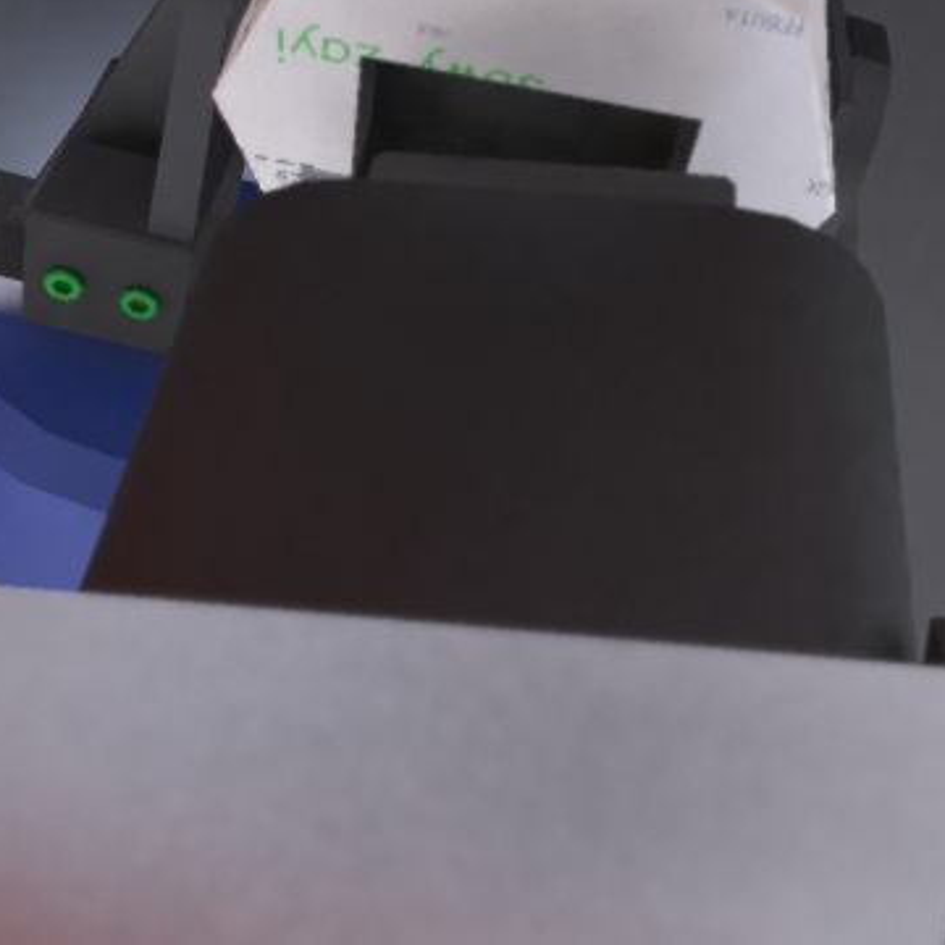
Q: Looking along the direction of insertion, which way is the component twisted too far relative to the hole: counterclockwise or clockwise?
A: counterclockwise
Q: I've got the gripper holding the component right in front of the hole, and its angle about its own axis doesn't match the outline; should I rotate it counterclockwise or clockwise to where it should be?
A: Rotate it 8.6° clockwise.
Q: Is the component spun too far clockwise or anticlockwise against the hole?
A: anticlockwise
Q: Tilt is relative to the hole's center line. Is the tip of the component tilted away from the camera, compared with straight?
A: Yes
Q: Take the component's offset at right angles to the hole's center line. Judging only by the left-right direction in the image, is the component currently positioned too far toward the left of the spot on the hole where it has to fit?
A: No
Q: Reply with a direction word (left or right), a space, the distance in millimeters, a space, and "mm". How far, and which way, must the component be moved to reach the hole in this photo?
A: left 4.0 mm
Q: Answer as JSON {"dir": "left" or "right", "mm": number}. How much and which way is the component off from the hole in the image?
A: {"dir": "right", "mm": 4.0}
